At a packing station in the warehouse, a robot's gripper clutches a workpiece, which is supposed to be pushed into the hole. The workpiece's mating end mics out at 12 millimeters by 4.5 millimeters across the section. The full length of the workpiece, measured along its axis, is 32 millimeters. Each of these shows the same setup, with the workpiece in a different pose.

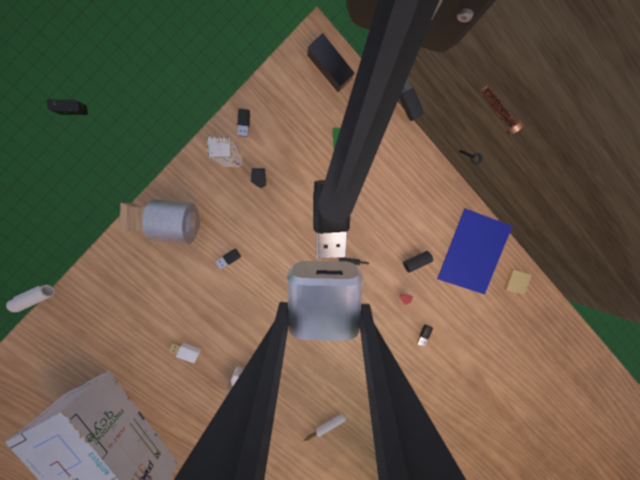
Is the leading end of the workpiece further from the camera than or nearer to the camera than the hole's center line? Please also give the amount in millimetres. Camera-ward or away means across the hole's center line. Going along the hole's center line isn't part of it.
nearer, 5.0 mm

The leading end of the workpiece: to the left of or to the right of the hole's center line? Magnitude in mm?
right, 0.3 mm

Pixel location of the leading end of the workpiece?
(330, 255)

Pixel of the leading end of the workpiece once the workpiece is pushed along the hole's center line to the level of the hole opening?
(330, 277)

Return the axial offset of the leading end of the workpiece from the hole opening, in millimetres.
10.5 mm

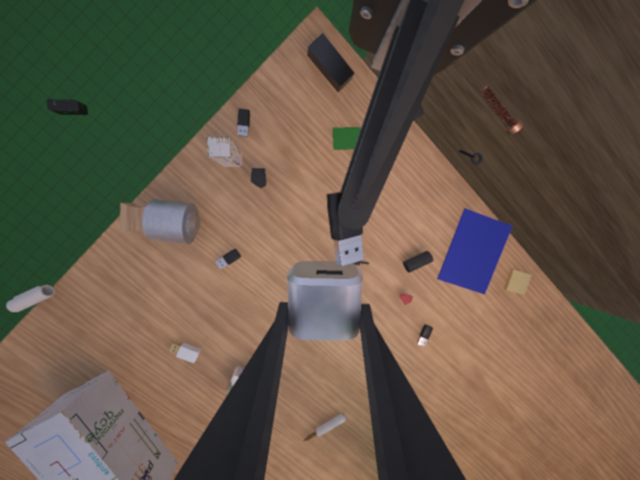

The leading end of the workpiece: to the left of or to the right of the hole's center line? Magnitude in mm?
right, 9.3 mm

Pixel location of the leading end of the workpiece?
(350, 262)

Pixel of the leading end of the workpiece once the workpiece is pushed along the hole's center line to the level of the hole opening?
(349, 273)

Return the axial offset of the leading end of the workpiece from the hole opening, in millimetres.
5.7 mm

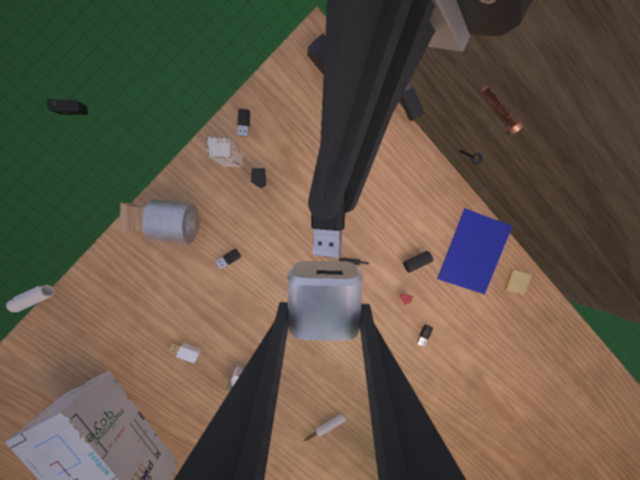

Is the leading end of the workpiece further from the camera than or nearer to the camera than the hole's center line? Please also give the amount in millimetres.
nearer, 1.1 mm

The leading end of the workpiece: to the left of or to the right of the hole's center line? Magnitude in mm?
left, 1.3 mm

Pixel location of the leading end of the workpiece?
(327, 255)

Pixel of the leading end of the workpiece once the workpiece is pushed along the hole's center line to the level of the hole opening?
(326, 273)

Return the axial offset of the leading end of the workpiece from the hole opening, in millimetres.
8.9 mm
